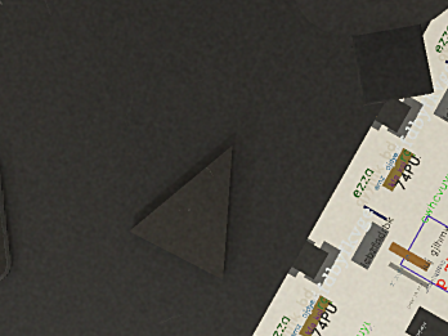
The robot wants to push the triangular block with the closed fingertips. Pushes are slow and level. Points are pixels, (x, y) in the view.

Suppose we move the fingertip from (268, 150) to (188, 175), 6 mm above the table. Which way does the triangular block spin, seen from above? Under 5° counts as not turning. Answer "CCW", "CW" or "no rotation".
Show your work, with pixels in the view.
In the view, it goes mostly left.
The center of mass is at (194, 218).
The push's line passes above the center of mass.
Pushing left, above the center of mass, turns it counterclockwise.
Answer: CCW
